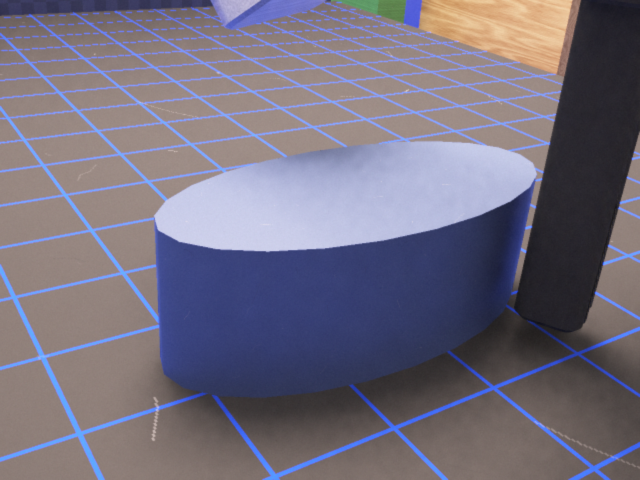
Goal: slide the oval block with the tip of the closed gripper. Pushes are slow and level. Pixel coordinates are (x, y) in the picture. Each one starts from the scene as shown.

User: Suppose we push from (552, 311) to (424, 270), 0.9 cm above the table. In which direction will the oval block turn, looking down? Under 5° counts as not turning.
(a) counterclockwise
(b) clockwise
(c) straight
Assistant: a

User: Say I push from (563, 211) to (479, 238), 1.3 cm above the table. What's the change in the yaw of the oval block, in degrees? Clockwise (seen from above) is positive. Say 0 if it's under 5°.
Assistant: 0

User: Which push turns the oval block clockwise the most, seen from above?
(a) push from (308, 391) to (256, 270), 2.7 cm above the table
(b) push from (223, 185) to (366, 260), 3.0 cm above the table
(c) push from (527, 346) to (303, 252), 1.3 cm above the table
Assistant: (a)
